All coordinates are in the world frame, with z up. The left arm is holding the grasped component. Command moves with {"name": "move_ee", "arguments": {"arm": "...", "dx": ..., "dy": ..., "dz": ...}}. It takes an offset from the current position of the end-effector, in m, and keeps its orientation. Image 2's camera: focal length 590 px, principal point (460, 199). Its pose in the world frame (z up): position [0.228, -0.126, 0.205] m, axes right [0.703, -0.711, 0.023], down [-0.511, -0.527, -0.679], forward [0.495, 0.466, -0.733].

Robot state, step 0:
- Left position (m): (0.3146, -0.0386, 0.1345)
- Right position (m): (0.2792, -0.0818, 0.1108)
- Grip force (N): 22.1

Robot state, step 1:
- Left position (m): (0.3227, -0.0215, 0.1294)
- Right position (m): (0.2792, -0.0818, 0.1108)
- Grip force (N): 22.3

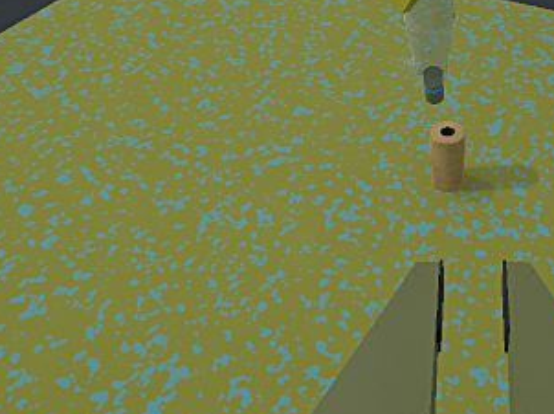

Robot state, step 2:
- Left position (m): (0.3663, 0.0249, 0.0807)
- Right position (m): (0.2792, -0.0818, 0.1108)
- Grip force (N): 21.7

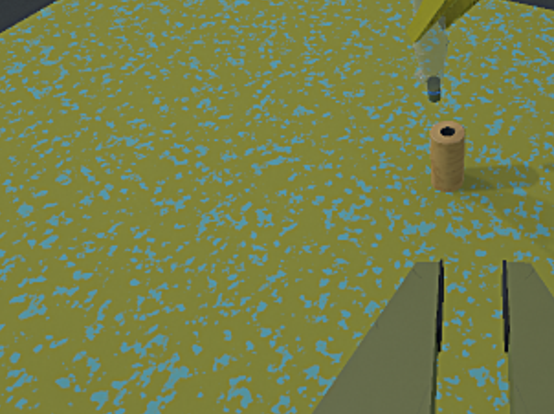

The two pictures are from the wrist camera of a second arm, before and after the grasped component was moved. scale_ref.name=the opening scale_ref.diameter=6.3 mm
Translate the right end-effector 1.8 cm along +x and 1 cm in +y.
{"name": "move_ee", "arguments": {"arm": "right", "dx": 0.0180, "dy": 0.0100, "dz": 0.0000}}
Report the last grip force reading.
21.7 N
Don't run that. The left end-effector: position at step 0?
(0.3146, -0.0386, 0.1345)
